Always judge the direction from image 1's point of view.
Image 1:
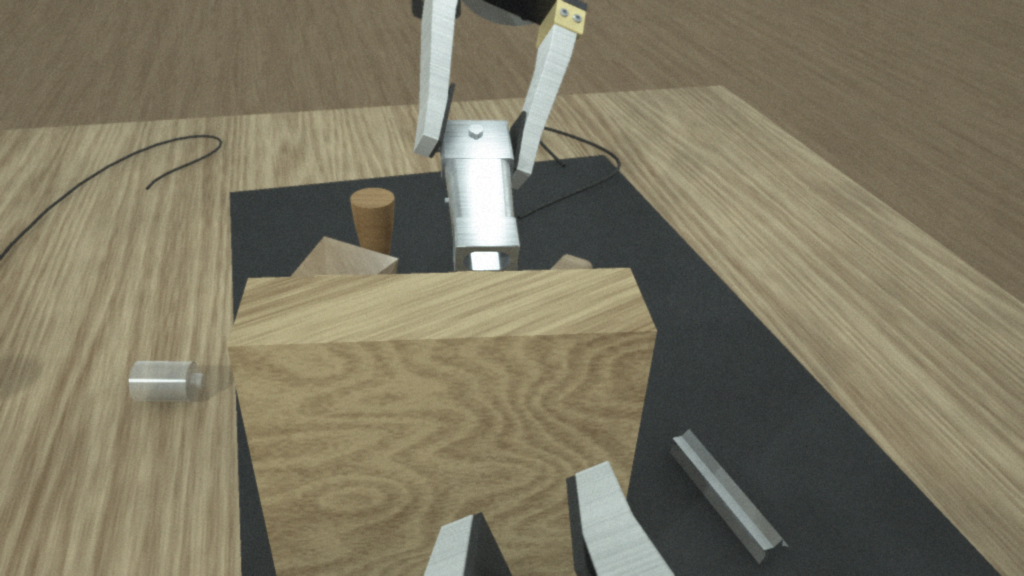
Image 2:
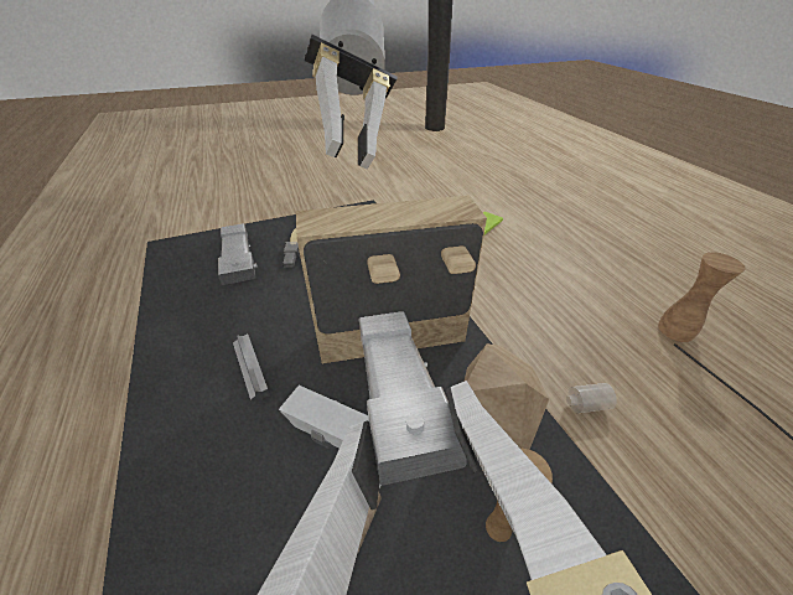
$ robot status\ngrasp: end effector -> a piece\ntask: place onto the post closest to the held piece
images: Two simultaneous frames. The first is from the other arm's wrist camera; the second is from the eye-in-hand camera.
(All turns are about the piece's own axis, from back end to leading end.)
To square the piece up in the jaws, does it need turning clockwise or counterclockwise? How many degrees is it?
20.5° clockwise

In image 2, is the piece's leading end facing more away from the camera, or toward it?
Away
